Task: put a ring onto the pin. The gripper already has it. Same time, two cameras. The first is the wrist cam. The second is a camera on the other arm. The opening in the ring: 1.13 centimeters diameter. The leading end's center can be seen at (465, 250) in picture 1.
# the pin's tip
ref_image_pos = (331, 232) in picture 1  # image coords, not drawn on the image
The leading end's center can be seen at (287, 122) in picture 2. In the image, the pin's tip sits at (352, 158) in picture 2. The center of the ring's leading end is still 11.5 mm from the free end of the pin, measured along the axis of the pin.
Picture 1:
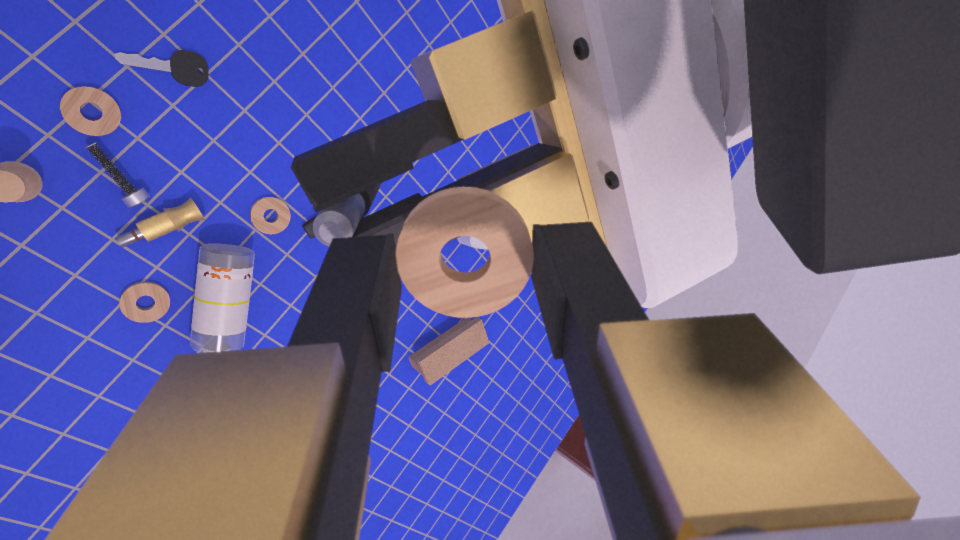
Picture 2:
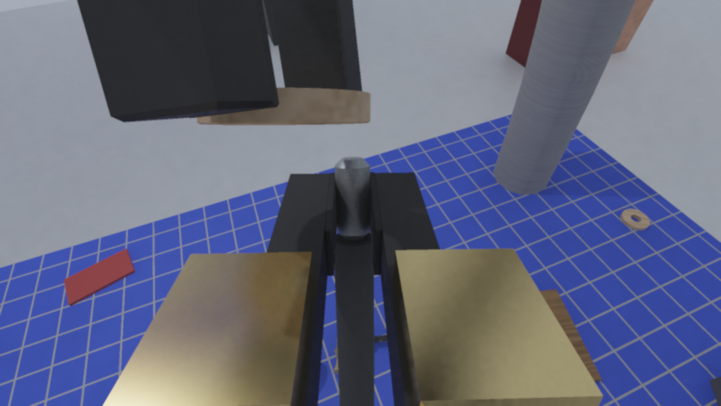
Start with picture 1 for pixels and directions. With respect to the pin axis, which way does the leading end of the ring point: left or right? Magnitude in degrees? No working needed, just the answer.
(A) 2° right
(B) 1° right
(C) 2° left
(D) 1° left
A
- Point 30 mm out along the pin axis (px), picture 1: (294, 293)
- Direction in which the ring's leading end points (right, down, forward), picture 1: [-0.02, -0.45, 0.89]
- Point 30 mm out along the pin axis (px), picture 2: (349, 38)
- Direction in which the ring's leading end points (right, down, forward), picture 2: [0.00, 0.97, 0.24]
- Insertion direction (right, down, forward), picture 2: [0.01, 0.96, 0.28]
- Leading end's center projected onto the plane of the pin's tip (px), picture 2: (292, 185)
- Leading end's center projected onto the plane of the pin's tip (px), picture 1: (463, 231)
